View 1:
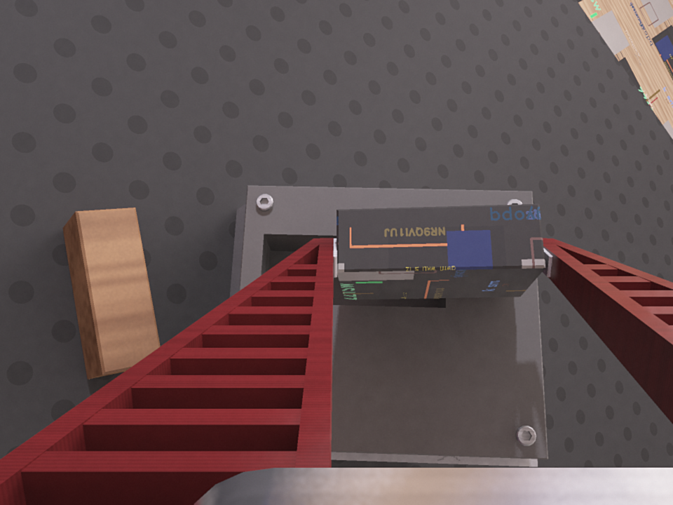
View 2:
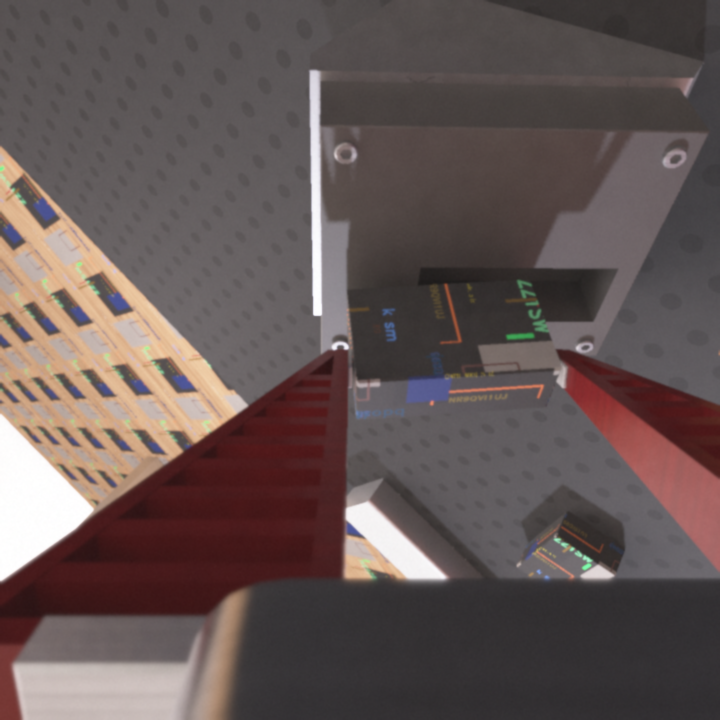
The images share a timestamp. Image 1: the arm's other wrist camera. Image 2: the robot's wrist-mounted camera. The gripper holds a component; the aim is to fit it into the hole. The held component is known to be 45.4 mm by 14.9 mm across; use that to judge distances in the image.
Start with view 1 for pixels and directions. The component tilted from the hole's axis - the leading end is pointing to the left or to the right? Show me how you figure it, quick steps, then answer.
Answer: Leading end at [430, 271]
20 mm back along its center line: [435, 249]
If it were straight, that would be at [440, 249]
The difference has a component of 4.6 px to the left
At about 4.29 px/mm, that's 4.6 / 4.29 = 1.1 mm
Its tail end leans asin(1.1 / 20) = 3° that way, so its leading end points to the right
Answer: right
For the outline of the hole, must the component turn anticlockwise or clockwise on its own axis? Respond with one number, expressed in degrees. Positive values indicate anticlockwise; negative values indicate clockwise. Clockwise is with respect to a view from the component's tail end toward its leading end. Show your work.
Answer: Across its leading end, its midline runs from [347, 273] to [515, 269]
Matched to the hole, that would run from [347, 270] to [515, 272]
So it's rolled about 2° anticlockwise
Answer: -2
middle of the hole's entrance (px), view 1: [352, 270]
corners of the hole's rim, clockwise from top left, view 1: [263, 233], [444, 238], [445, 307], [259, 303]
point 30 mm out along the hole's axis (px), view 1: [352, 235]
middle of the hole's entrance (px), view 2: [511, 296]
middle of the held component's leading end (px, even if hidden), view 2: [435, 304]
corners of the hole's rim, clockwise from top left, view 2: [420, 267], [618, 268], [593, 322], [412, 321]
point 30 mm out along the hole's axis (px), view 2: [535, 387]
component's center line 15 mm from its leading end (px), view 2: [445, 348]
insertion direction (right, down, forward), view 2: [-0.03, -0.77, 0.64]
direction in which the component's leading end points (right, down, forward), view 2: [-0.08, -0.77, 0.63]
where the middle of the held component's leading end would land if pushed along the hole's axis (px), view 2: [433, 293]
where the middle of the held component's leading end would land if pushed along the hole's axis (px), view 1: [428, 275]
